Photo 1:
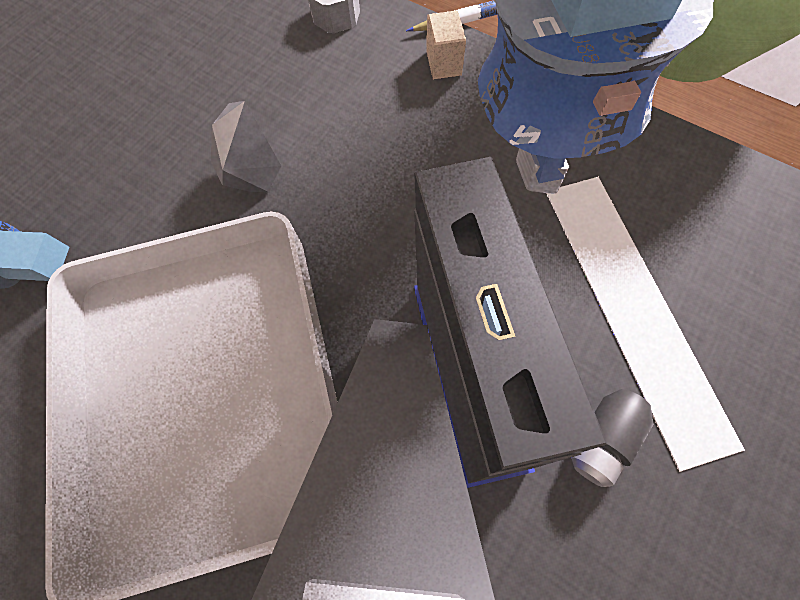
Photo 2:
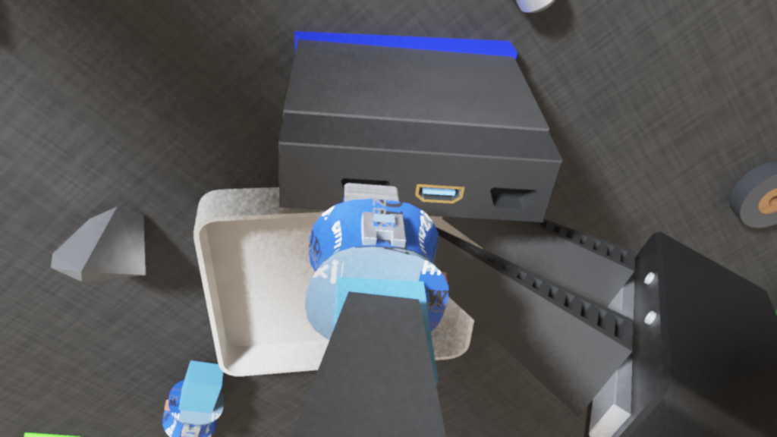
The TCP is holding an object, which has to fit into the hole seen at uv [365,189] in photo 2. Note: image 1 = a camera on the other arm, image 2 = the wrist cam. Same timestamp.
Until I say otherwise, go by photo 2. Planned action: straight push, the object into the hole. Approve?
Not yet. Shift the object 0.16 cm to the left and 1.52 cm further from the camera. Then push it straight in.
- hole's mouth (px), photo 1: (468, 236)
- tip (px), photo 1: (534, 172)
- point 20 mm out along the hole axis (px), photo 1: (475, 194)
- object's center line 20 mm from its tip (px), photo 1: (555, 110)
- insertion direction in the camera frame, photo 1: [0.05, 0.42, 0.91]
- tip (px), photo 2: (370, 194)
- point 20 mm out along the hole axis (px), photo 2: (365, 225)
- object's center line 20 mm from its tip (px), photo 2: (372, 237)
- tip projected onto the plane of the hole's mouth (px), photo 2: (369, 151)
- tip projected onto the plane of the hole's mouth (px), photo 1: (516, 226)

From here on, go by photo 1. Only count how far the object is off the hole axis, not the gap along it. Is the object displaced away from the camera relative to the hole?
Yes

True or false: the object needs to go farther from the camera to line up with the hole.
False
